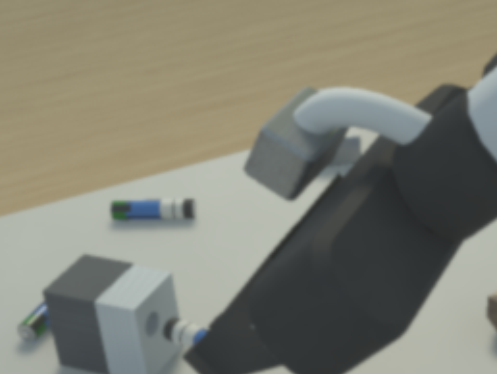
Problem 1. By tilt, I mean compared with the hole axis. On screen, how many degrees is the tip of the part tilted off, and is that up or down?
7°, up
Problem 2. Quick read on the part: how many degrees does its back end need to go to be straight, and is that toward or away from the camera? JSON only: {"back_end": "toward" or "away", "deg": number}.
{"back_end": "away", "deg": 10}
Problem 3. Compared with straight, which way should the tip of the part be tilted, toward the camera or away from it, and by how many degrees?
Toward the camera, 10°
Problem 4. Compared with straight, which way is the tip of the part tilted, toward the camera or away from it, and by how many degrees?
Away from the camera, 10°
